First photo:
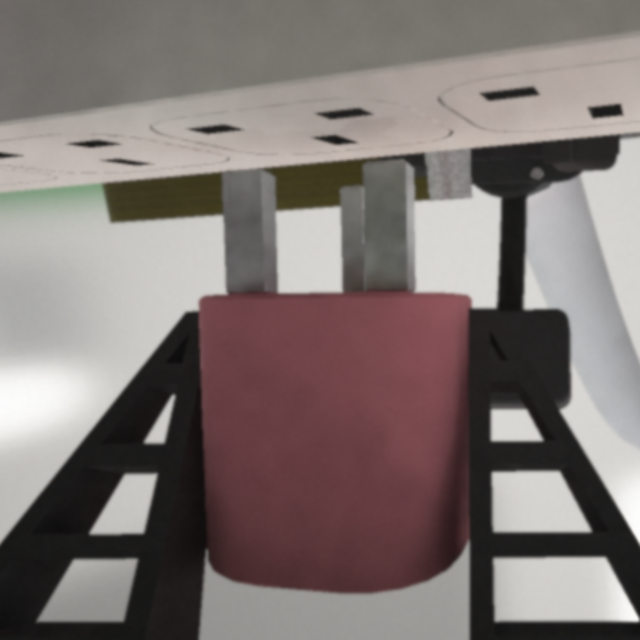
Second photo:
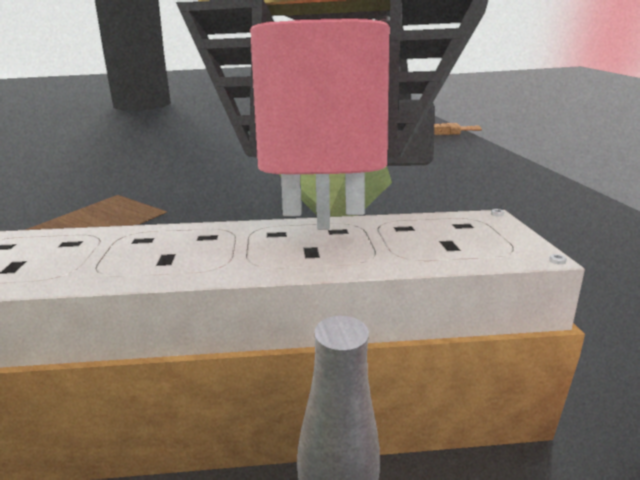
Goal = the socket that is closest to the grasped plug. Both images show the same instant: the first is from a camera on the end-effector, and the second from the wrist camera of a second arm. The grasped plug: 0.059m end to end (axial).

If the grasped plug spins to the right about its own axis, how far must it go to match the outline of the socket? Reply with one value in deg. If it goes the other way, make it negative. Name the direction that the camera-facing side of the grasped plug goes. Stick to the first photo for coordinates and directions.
-6
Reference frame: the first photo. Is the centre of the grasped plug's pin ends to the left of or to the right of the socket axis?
right
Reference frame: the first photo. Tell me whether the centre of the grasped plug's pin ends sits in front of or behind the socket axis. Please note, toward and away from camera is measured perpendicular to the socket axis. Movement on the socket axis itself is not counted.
in front
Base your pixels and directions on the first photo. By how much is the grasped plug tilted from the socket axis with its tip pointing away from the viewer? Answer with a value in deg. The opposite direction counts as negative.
+5
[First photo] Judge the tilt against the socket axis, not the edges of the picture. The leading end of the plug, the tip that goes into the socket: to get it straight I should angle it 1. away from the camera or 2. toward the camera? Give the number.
2
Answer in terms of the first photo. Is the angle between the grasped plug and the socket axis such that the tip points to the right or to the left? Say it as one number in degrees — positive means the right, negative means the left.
+3
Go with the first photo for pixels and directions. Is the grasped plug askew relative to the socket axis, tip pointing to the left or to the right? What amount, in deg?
3° right
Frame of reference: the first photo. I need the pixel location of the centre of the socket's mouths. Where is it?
(312, 132)
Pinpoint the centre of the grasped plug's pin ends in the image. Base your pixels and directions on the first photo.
(342, 181)
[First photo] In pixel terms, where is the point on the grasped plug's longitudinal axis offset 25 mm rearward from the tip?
(346, 334)
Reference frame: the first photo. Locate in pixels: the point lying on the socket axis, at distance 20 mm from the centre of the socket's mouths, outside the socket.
(322, 257)
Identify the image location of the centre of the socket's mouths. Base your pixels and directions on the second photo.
(309, 243)
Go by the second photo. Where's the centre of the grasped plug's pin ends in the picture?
(323, 221)
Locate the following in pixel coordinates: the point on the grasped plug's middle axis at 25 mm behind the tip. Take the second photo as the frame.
(322, 145)
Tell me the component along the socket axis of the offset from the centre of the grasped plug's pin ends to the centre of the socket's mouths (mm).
8
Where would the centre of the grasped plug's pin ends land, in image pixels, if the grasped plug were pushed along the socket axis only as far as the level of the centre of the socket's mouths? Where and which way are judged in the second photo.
(323, 243)
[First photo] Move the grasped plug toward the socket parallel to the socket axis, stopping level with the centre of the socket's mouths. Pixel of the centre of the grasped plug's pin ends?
(339, 130)
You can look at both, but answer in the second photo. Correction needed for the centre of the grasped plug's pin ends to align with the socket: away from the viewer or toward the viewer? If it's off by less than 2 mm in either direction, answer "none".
none
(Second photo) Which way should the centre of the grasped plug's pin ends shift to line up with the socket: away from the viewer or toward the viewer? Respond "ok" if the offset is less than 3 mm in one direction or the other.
ok
